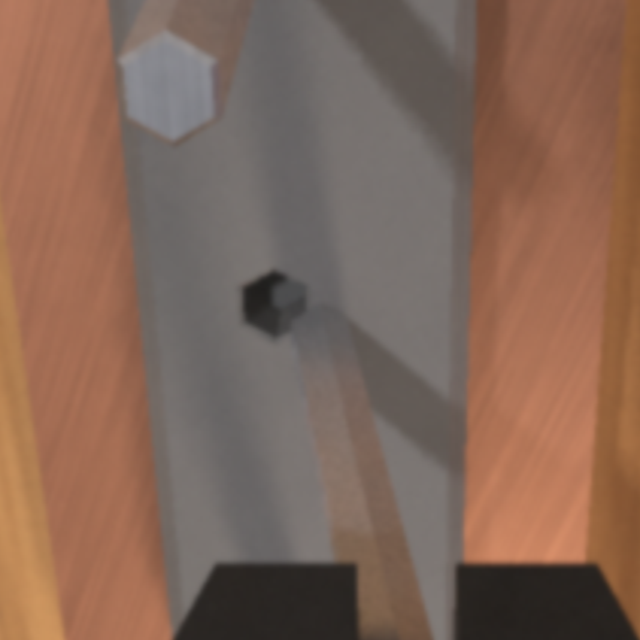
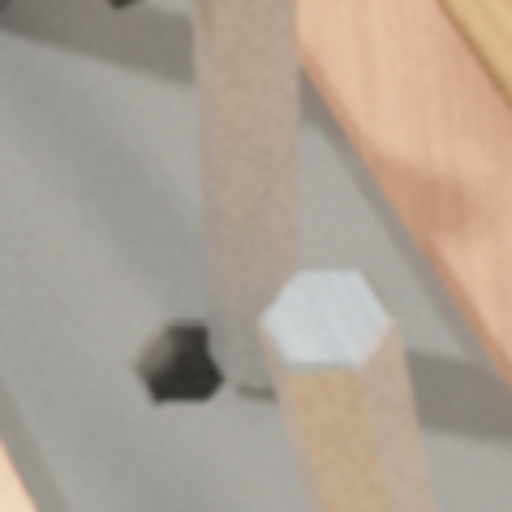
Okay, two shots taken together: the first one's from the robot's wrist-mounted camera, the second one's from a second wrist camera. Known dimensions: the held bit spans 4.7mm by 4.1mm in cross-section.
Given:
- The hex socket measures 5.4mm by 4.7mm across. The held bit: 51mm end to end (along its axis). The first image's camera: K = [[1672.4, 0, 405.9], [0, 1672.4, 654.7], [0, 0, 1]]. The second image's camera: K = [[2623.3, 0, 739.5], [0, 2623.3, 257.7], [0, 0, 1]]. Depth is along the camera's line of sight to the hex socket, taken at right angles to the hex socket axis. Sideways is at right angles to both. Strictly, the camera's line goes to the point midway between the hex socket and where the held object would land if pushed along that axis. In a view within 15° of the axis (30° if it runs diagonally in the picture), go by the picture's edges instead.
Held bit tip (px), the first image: (318,332)
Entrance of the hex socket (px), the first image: (274,306)
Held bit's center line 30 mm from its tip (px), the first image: (370,551)
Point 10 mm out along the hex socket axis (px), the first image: (265,367)
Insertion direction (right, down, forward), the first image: [0.00, -0.59, 0.81]
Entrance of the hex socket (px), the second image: (185,361)
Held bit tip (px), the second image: (254,357)
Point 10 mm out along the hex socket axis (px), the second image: (151,258)
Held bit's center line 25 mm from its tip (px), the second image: (246,43)
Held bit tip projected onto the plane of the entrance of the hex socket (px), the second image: (255,361)
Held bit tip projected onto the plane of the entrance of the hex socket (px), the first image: (319,330)
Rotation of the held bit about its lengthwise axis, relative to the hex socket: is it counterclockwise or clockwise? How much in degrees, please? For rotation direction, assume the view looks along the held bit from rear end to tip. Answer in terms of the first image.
0°
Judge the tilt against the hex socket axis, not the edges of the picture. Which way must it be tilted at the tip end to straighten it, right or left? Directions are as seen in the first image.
right
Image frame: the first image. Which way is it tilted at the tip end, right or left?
left
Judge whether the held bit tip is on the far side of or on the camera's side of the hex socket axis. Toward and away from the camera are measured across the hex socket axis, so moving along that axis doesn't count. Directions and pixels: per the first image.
Far side
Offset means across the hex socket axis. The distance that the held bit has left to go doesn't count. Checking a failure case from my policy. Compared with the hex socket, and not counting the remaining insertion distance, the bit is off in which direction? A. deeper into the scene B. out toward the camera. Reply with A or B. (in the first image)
A
